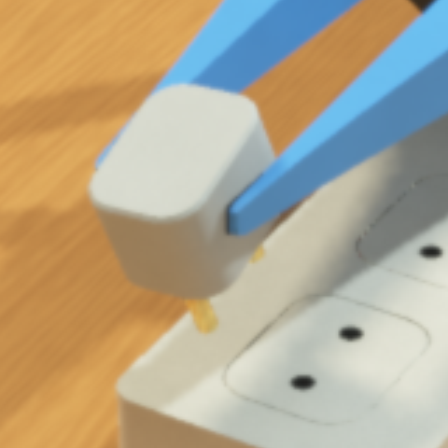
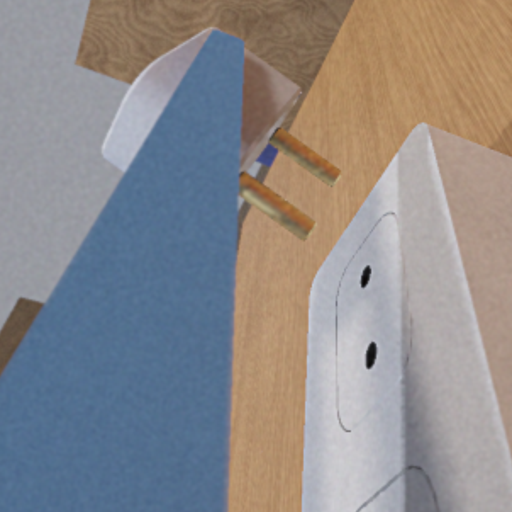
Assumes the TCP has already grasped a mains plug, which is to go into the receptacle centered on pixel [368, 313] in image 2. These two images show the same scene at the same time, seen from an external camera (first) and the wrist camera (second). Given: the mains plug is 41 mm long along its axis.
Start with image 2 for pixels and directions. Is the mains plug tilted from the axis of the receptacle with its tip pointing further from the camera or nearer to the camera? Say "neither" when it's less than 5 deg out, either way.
Nearer
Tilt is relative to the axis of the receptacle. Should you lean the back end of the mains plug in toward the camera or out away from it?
toward
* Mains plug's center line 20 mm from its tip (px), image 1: (203, 223)
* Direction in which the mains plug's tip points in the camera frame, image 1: [0.25, 0.64, 0.72]
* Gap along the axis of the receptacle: 17.0 mm
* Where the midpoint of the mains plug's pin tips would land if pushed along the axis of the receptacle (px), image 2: (398, 229)
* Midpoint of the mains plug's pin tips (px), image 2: (325, 204)
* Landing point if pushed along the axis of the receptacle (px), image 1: (233, 361)
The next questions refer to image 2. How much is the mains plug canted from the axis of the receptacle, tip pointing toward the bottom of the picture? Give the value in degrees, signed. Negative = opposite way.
+17
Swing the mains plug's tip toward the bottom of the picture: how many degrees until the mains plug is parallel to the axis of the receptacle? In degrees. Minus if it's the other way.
-17
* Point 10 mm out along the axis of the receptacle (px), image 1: (327, 317)
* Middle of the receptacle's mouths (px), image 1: (327, 357)
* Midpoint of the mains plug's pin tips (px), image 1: (231, 291)
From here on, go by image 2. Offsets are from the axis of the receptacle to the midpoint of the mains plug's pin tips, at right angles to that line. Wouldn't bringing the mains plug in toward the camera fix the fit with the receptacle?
No
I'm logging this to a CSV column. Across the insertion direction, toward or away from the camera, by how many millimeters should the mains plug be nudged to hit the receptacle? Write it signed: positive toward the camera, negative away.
-4.0
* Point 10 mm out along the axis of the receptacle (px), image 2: (324, 300)
